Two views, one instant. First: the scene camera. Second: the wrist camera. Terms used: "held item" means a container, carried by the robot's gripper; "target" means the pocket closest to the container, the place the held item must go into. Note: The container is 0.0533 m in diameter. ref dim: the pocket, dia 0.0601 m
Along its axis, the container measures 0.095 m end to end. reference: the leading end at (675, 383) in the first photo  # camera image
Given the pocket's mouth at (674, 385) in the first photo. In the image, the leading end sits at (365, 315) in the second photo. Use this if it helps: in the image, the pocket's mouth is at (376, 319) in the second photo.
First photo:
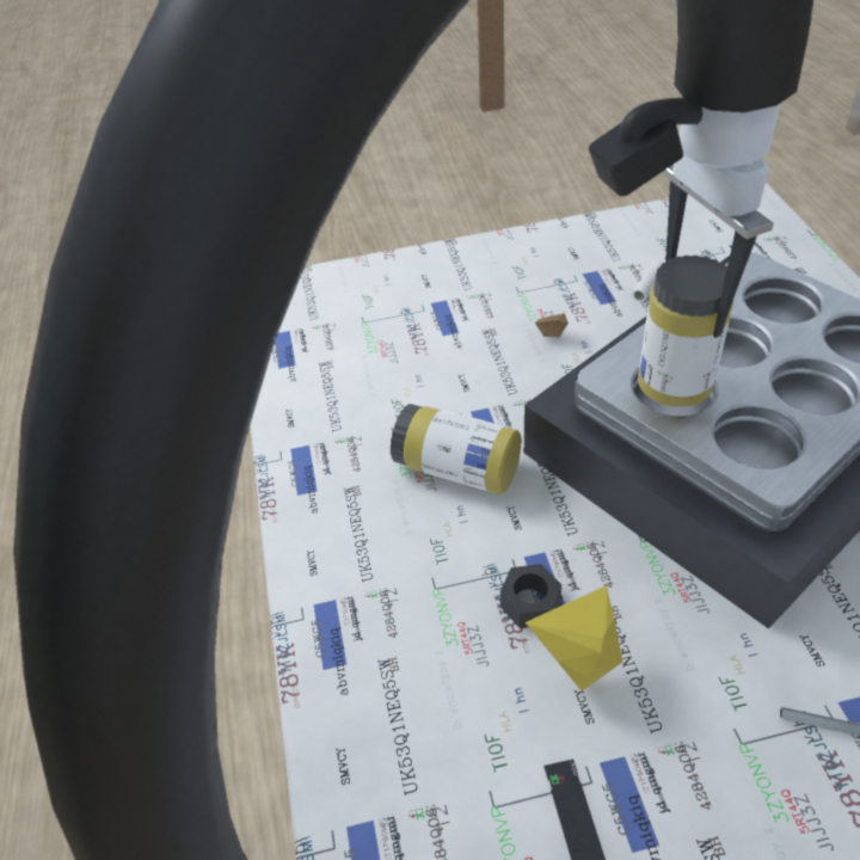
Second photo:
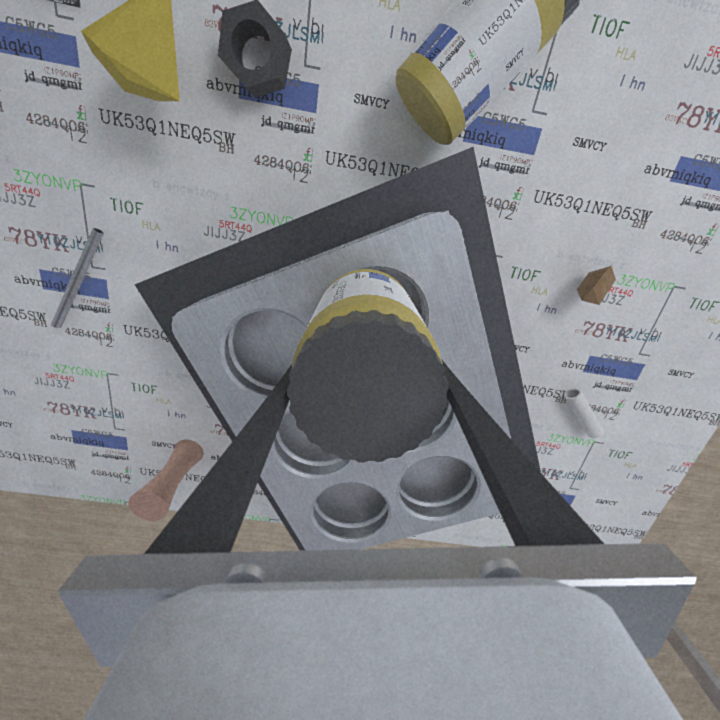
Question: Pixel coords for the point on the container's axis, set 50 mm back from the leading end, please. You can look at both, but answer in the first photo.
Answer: (685, 330)
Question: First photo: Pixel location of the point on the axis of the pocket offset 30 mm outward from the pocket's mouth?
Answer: (679, 355)
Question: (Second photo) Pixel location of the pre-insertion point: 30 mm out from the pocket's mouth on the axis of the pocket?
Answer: (379, 335)
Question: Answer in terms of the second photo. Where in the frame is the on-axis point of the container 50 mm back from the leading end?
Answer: (366, 347)
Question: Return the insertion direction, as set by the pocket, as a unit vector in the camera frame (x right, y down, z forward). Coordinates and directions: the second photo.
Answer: [0.00, -0.38, 0.92]
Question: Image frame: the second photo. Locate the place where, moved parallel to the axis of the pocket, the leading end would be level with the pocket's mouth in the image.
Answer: (365, 310)
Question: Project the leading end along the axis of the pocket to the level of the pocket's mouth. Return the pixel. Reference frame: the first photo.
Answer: (672, 393)
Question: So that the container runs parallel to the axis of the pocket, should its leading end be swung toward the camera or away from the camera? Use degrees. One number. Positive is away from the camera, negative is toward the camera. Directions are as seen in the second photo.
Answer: 0
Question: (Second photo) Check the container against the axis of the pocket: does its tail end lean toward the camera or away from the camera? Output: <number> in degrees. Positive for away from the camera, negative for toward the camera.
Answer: 0
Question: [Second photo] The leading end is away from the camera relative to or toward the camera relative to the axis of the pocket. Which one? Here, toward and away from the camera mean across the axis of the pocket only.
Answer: toward
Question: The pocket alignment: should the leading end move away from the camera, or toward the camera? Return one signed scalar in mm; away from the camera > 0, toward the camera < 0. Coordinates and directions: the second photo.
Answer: 6.2
